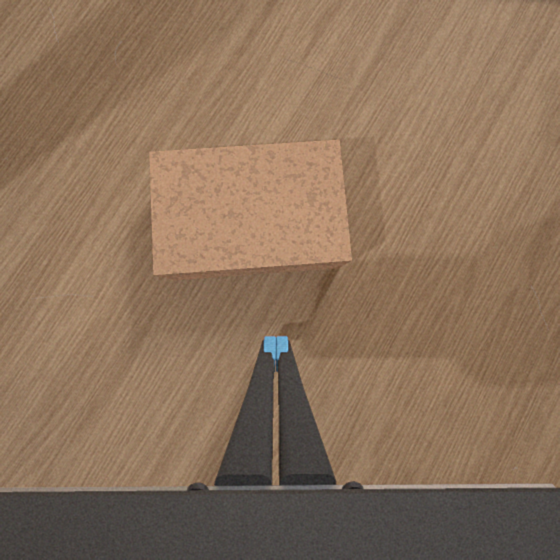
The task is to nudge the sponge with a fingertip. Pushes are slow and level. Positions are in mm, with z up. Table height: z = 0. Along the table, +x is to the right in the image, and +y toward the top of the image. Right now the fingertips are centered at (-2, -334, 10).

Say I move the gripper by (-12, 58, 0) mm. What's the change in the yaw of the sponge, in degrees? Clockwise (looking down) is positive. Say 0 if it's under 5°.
0
